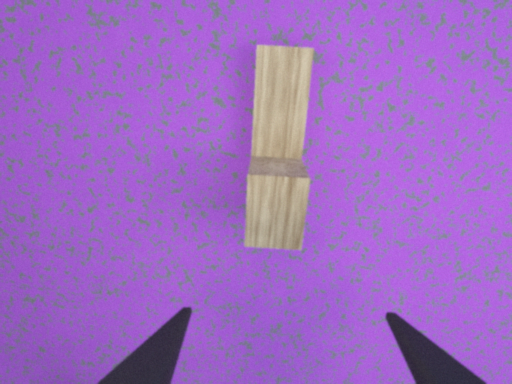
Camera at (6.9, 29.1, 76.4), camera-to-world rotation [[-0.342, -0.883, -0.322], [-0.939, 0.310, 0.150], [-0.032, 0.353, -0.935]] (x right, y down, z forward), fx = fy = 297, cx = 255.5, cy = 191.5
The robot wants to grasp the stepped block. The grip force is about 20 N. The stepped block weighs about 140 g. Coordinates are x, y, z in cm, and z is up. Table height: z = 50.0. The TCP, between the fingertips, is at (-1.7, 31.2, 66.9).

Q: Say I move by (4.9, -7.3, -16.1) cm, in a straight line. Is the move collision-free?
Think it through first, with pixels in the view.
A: Path of the gripper's tip: (287, 312) to (341, 101)
Height above the table: 16.9 cm to 0.8 cm
After 17.5 cm, a finger hits the stepped block at (290, 104).
Answer: No
